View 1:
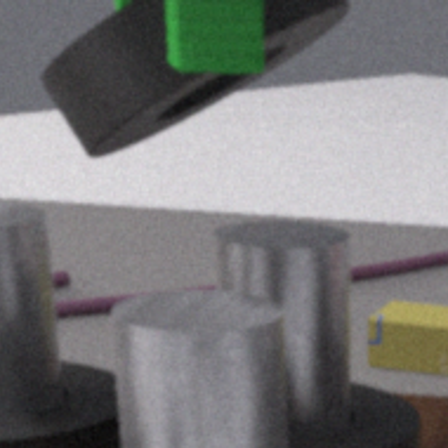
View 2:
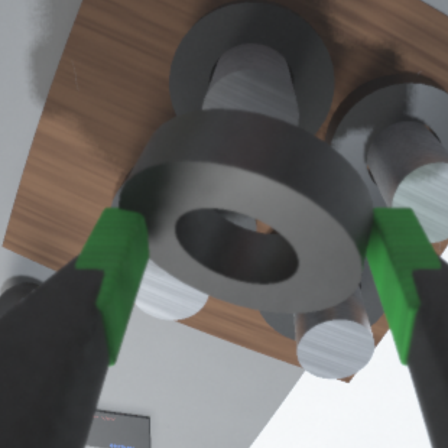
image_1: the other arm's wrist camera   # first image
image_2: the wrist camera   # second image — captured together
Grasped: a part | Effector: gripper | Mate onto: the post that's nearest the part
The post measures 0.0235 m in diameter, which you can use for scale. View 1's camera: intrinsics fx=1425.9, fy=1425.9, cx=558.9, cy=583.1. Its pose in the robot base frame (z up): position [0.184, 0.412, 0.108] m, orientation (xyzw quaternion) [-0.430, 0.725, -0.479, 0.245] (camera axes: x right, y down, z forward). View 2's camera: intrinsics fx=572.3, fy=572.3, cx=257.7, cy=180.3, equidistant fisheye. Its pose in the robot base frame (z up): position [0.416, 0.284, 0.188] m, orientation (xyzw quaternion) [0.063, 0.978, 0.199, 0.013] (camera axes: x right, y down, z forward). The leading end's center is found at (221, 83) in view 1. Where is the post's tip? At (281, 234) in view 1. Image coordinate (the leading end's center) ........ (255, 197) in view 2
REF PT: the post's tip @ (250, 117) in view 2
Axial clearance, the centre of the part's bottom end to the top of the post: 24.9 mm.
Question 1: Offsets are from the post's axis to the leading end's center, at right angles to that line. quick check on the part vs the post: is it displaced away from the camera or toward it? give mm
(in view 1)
toward the camera, 3.3 mm
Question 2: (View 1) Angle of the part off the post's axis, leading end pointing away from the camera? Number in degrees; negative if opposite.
-12
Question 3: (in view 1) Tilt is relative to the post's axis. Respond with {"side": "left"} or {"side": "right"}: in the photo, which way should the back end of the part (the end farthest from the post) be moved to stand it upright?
{"side": "right"}
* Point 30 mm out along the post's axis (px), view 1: (277, 51)
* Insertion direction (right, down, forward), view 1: [-0.06, 0.91, 0.42]
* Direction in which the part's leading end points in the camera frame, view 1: [0.48, 0.83, 0.29]
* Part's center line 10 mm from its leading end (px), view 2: (240, 236)
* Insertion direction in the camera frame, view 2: [0.00, -0.39, 0.92]
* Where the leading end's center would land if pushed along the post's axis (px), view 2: (255, 154)
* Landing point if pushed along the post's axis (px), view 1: (227, 237)
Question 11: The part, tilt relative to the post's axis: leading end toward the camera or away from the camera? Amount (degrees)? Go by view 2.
Toward, 29°
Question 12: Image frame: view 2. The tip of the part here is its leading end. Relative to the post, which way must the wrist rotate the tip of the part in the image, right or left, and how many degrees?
Left, 16 degrees
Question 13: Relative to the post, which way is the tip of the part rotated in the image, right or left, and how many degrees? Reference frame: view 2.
Right, 16 degrees
